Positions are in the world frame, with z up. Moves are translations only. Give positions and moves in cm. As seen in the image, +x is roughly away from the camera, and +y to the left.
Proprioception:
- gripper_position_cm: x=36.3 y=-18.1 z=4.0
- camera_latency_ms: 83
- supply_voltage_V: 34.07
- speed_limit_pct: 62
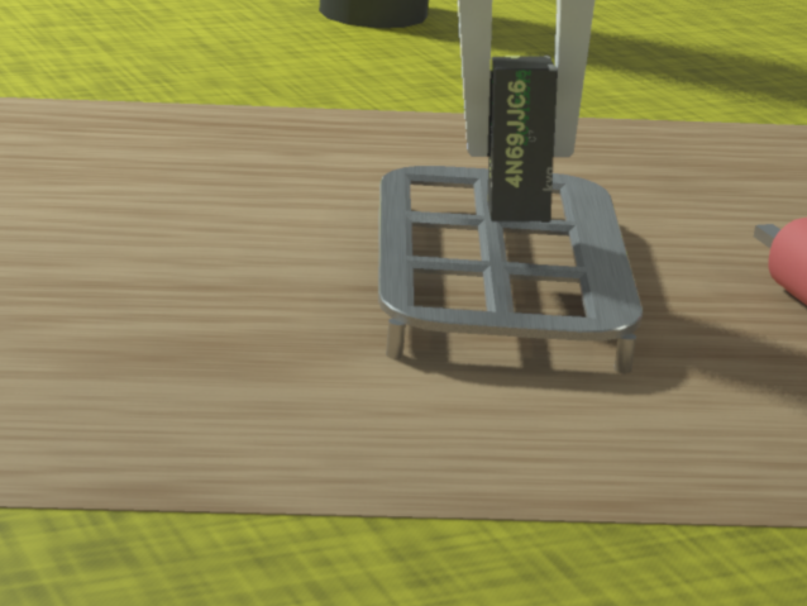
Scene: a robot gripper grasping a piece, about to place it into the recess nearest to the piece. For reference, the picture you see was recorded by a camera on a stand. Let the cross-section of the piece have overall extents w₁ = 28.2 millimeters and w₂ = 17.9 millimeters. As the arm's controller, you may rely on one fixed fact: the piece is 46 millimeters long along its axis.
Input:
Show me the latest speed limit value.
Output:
62%

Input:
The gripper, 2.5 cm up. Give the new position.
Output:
x=36.3 y=-18.1 z=6.5

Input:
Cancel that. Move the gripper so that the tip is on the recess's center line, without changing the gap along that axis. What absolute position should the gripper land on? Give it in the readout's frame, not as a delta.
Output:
x=36.5 y=-18.9 z=4.0
